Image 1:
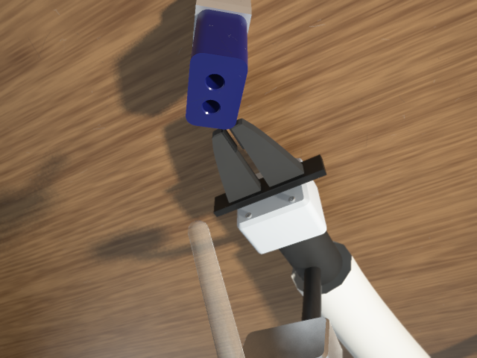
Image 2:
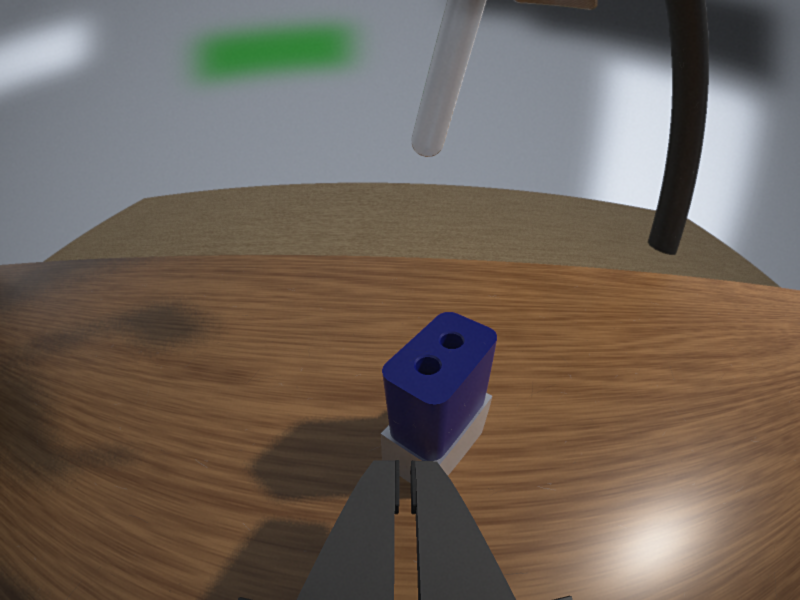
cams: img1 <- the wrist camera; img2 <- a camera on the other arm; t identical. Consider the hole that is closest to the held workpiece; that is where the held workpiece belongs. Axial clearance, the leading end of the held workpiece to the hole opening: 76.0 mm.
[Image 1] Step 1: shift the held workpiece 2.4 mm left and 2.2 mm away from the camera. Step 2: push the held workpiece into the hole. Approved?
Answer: Not yet. That move goes the wrong way. Swing the held workpiece's back end 16.6° left, pivoting on its tip. Move the held workpiece 2.4 mm right and 2.2 mm away from the camera. Then push it straight in.
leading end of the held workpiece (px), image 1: (196, 222)
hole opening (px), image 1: (211, 107)
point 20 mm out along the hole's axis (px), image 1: (209, 132)
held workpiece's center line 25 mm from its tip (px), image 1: (210, 277)
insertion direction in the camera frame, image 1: [0.01, -0.78, 0.63]
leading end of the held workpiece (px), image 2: (423, 155)
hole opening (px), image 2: (427, 364)
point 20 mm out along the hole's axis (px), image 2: (428, 324)
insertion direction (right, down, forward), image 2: [0.05, 0.80, 0.60]
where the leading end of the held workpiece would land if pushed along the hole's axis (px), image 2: (425, 358)
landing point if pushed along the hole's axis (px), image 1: (207, 103)
